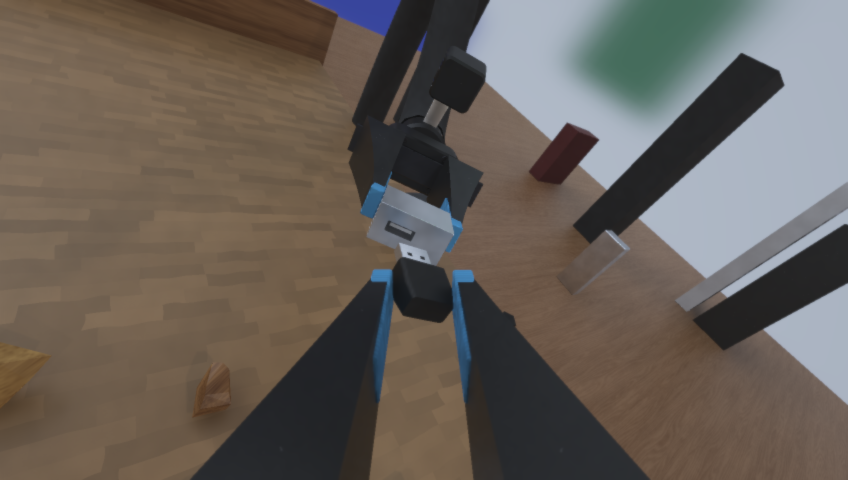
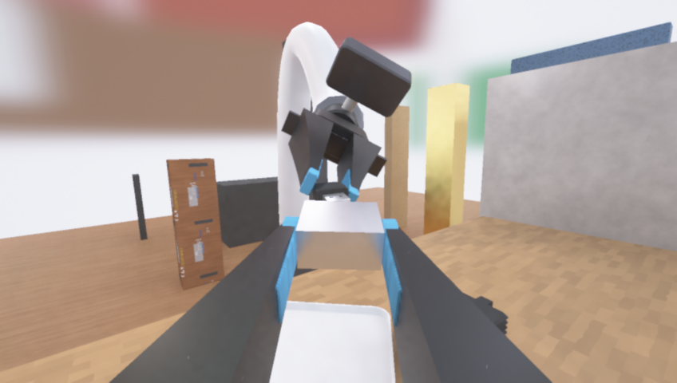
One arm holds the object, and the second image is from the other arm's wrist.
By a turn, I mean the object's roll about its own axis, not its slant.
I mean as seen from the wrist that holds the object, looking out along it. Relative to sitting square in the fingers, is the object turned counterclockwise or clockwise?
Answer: Clockwise
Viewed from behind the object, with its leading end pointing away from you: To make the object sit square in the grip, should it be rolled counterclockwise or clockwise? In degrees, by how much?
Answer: Counterclockwise, 29 deg
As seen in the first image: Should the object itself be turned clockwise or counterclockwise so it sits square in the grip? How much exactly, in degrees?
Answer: Counterclockwise, 29 deg
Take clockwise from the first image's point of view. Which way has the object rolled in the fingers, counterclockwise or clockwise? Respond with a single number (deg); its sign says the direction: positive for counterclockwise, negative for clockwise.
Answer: -29
